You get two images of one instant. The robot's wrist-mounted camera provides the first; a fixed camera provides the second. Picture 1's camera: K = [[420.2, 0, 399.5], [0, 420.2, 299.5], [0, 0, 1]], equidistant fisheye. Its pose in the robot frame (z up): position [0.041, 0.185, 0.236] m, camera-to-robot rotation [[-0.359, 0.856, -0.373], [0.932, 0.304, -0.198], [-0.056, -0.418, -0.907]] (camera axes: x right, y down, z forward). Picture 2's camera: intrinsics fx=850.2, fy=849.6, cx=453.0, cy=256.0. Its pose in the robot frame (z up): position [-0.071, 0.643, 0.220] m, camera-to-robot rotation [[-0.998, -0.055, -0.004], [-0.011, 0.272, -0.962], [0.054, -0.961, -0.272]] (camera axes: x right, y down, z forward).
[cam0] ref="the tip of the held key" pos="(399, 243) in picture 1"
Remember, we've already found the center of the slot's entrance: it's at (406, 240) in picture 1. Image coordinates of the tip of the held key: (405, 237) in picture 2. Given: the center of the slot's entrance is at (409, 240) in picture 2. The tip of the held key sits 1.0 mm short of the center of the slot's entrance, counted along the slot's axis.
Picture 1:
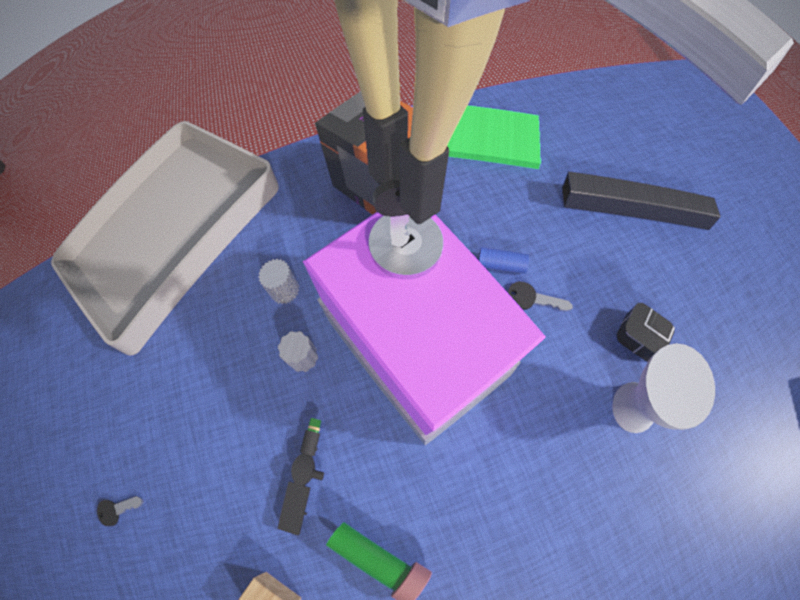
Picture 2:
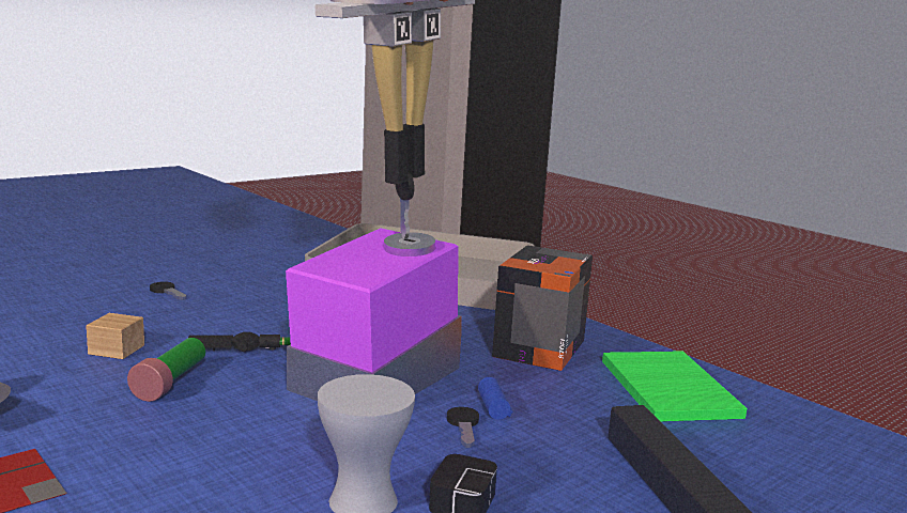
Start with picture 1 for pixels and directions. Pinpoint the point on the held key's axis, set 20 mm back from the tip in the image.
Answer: (399, 218)
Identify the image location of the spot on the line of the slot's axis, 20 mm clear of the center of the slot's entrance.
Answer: (407, 215)
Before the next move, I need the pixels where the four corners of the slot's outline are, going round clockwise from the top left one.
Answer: (396, 243), (411, 233), (415, 238), (401, 248)
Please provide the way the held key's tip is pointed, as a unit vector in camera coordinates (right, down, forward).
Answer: [0.00, 0.35, 0.94]
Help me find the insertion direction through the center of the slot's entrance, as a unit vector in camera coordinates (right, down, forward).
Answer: [0.00, 0.35, 0.94]
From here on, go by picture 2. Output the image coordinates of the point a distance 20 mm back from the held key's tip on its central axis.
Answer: (404, 206)
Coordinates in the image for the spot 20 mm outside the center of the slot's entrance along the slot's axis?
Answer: (409, 208)
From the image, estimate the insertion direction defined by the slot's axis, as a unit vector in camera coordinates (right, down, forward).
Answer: [-0.01, 0.94, 0.35]
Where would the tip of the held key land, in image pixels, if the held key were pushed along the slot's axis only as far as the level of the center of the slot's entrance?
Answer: (405, 239)
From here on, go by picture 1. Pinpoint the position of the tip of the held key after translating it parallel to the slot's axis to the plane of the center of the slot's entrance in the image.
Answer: (399, 244)
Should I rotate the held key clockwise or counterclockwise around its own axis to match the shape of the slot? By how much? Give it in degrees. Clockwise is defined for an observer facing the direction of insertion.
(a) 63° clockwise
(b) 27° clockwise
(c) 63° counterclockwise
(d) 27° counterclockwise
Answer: d
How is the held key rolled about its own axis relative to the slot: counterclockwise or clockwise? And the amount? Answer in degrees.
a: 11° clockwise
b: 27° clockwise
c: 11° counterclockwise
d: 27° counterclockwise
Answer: b
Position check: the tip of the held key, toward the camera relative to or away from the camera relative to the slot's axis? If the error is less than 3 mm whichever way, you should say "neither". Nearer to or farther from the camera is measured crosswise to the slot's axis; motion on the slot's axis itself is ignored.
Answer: neither
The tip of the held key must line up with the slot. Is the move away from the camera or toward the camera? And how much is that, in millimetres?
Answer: 2.0 mm away
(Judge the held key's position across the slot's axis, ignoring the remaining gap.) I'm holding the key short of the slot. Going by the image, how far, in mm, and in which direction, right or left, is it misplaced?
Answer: 2.7 mm, left
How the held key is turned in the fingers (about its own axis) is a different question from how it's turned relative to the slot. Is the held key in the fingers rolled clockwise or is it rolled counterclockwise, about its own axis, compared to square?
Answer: Clockwise
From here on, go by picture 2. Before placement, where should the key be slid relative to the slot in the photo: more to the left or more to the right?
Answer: It should be slid more to the right.
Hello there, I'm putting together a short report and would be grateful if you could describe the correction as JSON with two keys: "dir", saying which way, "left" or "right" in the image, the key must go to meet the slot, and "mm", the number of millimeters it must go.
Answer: {"dir": "right", "mm": 2.6}
